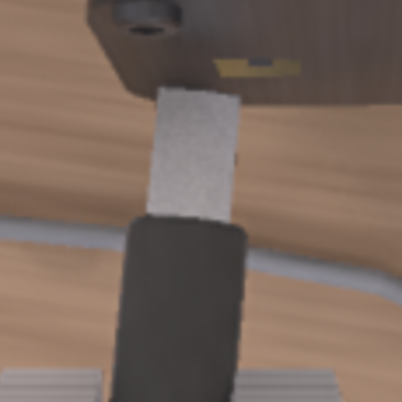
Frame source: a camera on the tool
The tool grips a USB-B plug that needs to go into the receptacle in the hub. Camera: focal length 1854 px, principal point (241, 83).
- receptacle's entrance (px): (259, 68)
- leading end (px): (200, 98)
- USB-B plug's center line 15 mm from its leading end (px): (185, 259)
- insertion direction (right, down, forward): [0.00, -0.98, 0.20]
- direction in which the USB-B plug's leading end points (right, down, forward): [0.09, -0.97, 0.23]
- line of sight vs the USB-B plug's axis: 77.2°
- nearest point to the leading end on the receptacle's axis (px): (259, 98)

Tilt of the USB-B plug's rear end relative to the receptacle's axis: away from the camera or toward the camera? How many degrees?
1.9° toward

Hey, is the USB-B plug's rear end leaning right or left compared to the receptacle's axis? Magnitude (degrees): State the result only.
4.9° left

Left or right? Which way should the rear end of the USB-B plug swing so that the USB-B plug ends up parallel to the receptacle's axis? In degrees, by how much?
4.9° right
